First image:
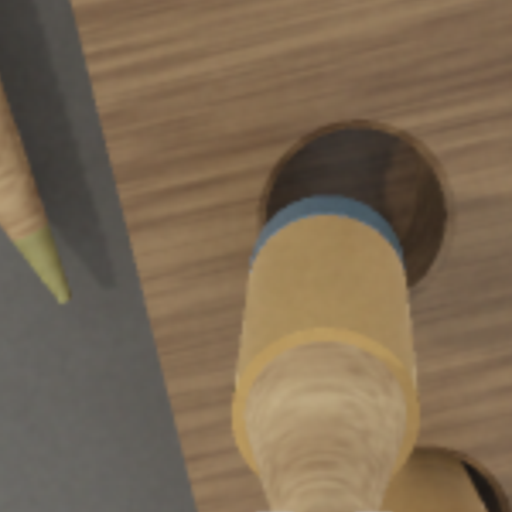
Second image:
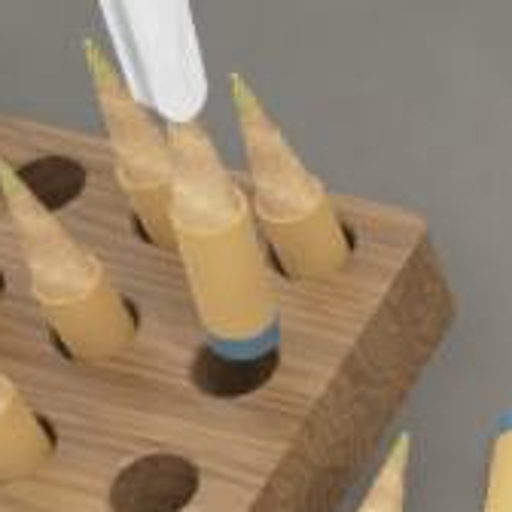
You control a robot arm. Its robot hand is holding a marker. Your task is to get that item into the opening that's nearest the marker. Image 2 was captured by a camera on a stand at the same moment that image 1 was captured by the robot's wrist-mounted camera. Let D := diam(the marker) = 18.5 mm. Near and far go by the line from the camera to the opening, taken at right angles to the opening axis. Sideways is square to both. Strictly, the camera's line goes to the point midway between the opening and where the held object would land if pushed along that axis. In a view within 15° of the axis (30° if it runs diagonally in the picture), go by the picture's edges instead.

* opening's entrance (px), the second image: [234, 361]
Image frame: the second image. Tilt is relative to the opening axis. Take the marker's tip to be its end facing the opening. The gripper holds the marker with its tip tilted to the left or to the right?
The tip is tilted to the left.
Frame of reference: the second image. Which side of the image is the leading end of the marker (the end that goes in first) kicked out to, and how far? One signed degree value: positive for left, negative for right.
7.7°
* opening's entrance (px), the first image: [357, 221]
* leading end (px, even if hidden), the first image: [327, 267]
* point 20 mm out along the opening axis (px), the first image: [376, 255]
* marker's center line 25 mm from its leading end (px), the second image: [225, 268]
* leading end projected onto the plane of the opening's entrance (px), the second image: [256, 358]
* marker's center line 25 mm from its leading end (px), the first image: [326, 340]
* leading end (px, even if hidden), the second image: [245, 336]
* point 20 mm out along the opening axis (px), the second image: [207, 311]
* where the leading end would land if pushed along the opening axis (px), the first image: [320, 252]
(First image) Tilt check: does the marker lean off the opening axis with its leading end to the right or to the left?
right
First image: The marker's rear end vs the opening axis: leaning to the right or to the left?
left
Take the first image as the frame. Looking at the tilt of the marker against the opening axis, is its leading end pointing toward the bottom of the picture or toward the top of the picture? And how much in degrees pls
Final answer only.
5.7° up
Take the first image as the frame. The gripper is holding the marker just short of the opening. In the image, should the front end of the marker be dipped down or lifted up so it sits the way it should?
down
